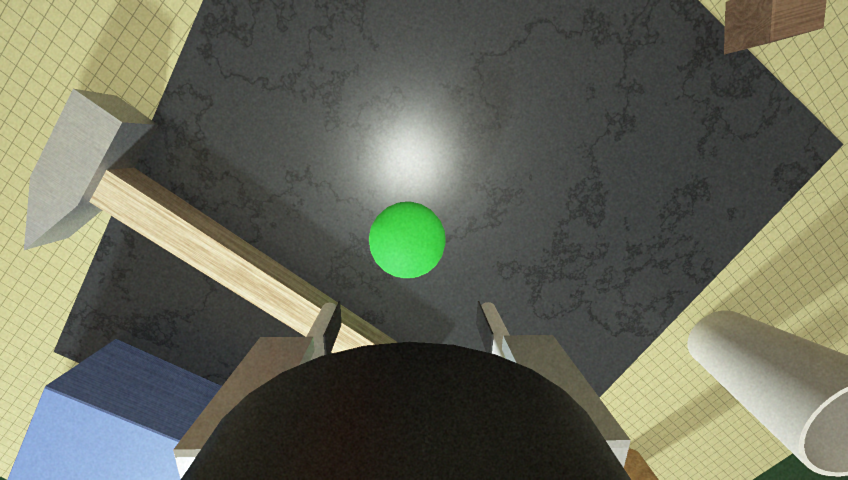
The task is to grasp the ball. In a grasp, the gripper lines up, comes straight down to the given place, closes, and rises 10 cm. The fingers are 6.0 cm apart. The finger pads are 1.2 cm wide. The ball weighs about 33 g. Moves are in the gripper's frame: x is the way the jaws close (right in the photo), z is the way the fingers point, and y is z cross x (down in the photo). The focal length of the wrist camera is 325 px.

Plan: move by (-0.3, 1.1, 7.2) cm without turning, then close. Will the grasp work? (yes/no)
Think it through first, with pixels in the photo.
Open fingertips: (359, 274) and (449, 274)
Their height above the table: 1.7 cm
Way in: clear.
The fingers overlap it by 1.9 cm from their tips.
They meet a corner or a slope.
That's too steep for friction to hold.
Answer: no
